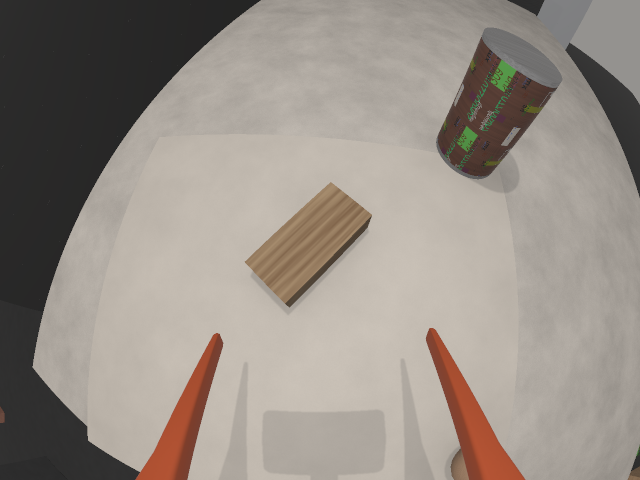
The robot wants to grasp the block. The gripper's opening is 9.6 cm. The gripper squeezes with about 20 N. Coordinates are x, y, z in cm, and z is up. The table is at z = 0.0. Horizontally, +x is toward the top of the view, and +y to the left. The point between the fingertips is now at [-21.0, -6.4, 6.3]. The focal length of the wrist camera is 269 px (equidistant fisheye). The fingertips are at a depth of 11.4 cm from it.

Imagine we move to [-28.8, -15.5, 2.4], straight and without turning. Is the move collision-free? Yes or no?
Yes

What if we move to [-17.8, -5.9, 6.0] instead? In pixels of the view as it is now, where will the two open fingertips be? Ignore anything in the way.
[219, 274] and [411, 270]

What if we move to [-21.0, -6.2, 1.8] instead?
[245, 339] and [399, 335]
